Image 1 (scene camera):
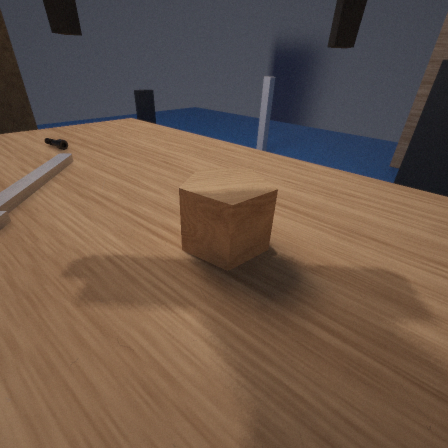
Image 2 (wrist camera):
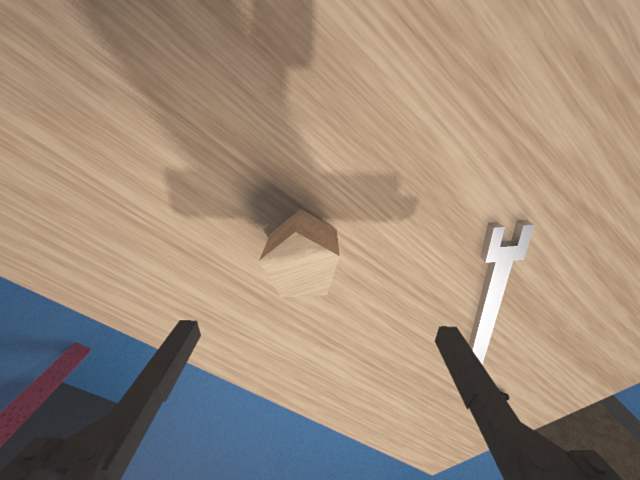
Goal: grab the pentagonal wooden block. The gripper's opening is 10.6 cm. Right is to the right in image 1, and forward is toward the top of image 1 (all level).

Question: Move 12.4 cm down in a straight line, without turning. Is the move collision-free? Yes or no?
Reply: No
